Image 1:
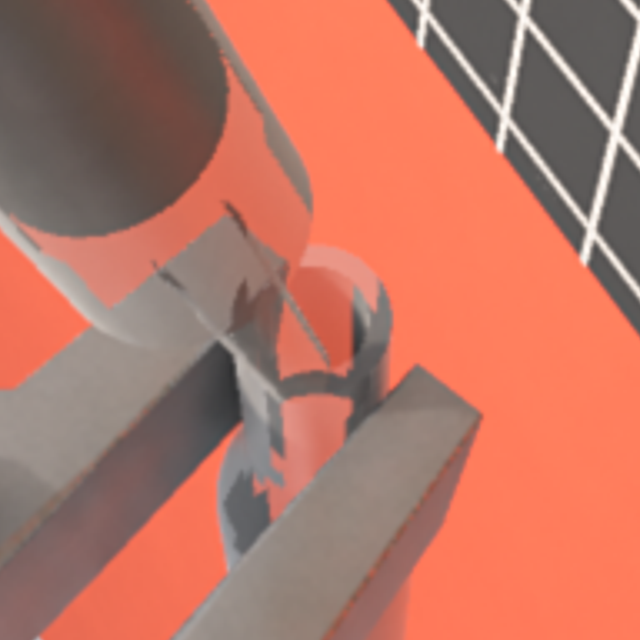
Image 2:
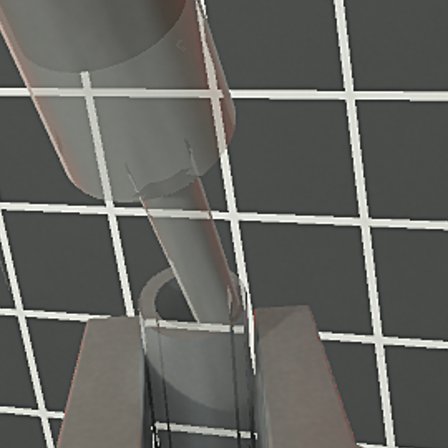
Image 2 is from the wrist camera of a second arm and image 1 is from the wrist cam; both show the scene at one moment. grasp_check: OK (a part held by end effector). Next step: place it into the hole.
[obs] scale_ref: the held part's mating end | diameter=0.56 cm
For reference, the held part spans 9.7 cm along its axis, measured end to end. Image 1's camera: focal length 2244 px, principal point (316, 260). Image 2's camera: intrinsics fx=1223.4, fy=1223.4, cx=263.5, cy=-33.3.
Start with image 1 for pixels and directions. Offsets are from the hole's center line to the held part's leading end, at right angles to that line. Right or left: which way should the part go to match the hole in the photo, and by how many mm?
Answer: Right, 1.2 mm
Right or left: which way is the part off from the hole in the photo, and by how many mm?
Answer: Left, 1.2 mm
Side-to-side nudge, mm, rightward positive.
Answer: 1.2 mm
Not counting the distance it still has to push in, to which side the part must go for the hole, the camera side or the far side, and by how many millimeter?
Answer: To the far side, 4.6 mm.
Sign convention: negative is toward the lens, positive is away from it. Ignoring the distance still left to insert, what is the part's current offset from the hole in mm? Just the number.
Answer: -4.6
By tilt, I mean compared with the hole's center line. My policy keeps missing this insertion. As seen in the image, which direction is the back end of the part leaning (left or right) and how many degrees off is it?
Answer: Left, 14 degrees
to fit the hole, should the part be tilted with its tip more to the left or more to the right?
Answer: left
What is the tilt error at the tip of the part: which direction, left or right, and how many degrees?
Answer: Right, 14°
